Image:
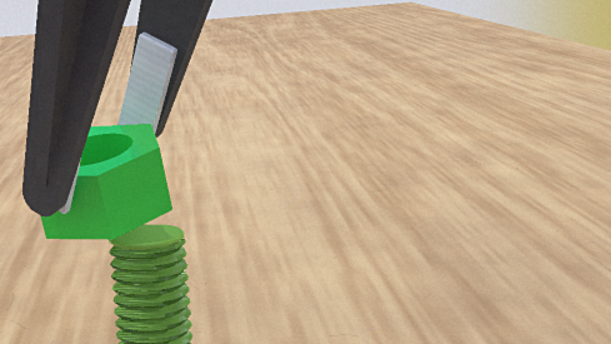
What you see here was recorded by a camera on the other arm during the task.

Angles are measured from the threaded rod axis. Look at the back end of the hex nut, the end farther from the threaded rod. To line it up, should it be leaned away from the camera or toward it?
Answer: Away
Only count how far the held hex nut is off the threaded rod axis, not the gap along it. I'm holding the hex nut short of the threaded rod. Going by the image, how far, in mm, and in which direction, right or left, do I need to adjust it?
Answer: 9.6 mm, right
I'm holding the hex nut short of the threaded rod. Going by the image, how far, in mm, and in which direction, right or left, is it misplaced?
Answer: 9.6 mm, left
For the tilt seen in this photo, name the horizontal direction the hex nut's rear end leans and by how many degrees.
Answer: Left, 7.6°
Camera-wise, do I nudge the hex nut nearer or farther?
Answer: nearer
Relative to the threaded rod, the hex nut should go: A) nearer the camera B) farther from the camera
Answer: A
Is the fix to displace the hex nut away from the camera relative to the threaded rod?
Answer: No
